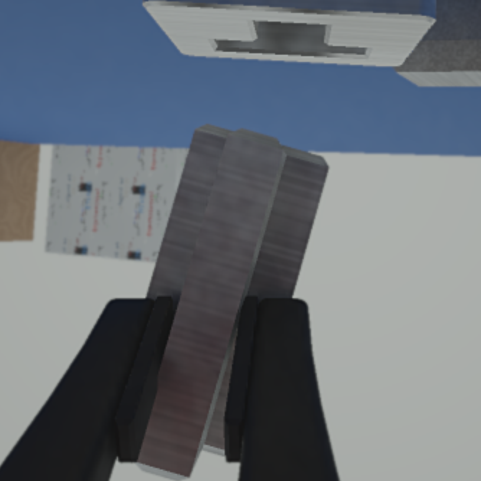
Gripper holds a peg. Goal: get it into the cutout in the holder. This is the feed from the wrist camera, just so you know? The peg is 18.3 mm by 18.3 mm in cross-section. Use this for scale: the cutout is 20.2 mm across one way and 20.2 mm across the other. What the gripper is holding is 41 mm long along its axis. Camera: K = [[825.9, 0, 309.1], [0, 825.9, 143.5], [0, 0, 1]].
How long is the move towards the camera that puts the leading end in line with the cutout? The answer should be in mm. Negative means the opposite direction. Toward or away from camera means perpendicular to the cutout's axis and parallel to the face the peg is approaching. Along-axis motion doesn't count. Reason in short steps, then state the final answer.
Leading end at [263, 137], cutout at [290, 40]
Gap along the axis ≈ 12.2 mm
Pushed straight in, it lands at [268, 42]
Its miss has a component of 3.5 px farther from the camera
Scale that way ≈ 1.49 px/mm
Offset = 3.5 / 1.49 = 2.3 mm
=> 2.3
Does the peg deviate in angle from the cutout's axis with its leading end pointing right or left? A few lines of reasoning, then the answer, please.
Leading end at [263, 137]
30 mm back along its center line: [196, 368]
If it were straight, that would be at [249, 377]
The difference has a component of 53.3 px left
At about 8.05 px/mm, that's 53.3 / 8.05 = 6.6 mm
Its rear end leans asin(6.6 / 30) = 13° that way, so its leading end points right
=> Right
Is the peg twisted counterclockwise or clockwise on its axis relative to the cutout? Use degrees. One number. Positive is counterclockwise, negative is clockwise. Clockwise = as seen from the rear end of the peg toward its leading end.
1
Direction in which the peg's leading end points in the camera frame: [0.27, -0.96, 0.06]
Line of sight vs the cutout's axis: 79°
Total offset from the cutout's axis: 3.6 mm
